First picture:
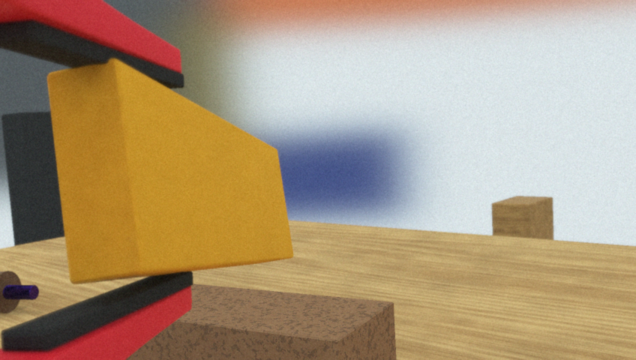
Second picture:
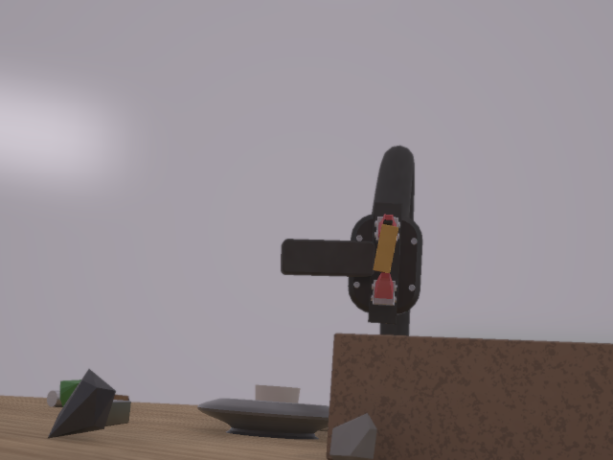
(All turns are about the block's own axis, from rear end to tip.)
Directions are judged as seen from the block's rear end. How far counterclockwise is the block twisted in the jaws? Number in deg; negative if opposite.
8
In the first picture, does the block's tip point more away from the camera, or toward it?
Away
